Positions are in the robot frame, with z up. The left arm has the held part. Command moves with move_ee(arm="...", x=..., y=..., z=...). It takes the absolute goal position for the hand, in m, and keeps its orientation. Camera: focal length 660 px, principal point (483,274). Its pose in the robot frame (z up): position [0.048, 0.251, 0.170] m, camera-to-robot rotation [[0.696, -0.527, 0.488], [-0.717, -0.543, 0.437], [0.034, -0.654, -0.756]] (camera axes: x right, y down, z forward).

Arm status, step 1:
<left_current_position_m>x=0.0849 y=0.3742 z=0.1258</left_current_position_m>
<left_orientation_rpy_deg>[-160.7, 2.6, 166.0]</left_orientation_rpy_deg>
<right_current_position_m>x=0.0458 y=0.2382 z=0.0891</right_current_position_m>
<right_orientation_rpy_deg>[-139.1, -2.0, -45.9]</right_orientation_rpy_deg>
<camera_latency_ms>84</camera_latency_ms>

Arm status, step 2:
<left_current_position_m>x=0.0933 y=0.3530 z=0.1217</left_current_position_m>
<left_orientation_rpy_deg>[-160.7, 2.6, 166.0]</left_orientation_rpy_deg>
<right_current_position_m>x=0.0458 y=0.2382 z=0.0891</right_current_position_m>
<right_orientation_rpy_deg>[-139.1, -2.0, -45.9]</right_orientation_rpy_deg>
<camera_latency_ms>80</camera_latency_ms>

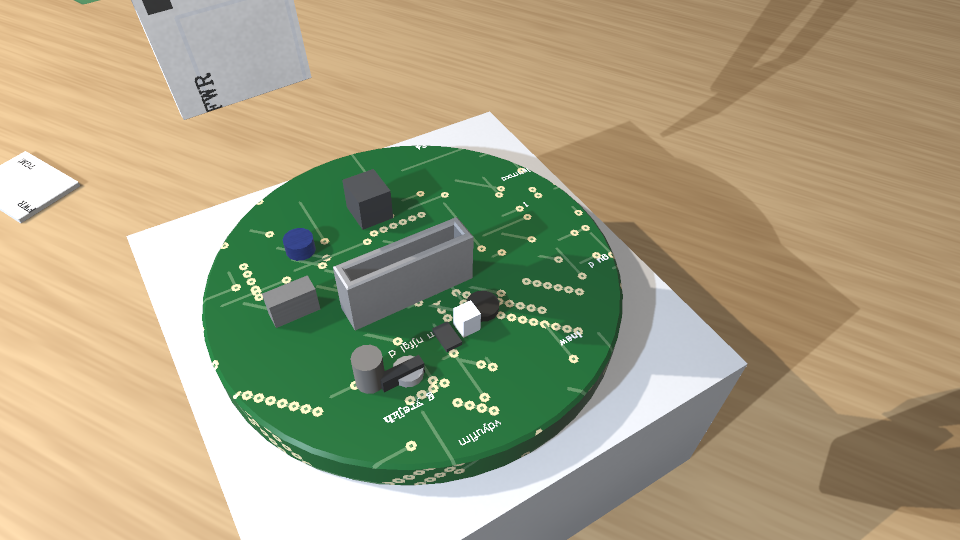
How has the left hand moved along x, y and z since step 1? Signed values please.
x=0.0084 y=-0.0212 z=-0.0041
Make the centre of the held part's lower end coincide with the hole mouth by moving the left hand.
move_ee(arm="left", x=0.1048, y=0.3254, z=0.0930)
